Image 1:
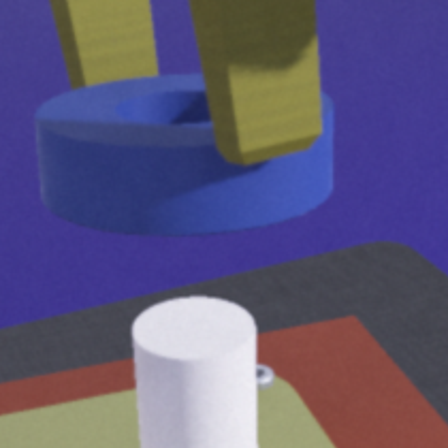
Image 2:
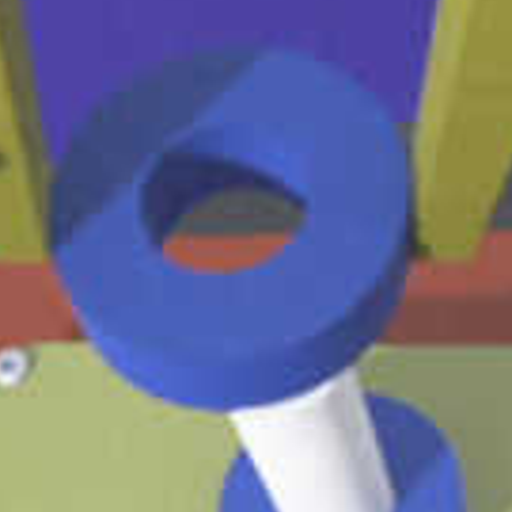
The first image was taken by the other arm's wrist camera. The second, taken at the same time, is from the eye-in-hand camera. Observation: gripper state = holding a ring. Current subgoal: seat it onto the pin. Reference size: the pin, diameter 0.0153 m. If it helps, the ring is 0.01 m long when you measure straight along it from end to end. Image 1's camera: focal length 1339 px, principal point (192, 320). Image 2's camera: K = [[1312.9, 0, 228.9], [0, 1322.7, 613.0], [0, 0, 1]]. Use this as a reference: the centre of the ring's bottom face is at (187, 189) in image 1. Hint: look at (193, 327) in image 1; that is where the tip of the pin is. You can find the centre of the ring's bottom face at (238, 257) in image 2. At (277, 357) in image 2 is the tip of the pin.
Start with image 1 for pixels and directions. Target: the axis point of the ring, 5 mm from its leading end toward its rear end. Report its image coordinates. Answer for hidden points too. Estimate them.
(185, 148)

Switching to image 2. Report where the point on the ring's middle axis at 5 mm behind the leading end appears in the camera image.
(231, 228)

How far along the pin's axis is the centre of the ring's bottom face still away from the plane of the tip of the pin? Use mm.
19 mm

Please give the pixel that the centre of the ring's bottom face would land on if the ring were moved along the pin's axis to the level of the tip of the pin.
(279, 357)

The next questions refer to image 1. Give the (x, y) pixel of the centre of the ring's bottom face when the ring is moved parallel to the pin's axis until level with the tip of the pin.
(193, 326)

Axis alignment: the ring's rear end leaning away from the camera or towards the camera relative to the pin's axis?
away

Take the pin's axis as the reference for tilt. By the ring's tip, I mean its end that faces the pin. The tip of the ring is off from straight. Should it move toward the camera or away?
away

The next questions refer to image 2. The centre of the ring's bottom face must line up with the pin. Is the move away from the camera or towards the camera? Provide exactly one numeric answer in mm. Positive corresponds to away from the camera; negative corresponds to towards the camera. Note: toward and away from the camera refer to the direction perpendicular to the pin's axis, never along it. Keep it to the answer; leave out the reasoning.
0
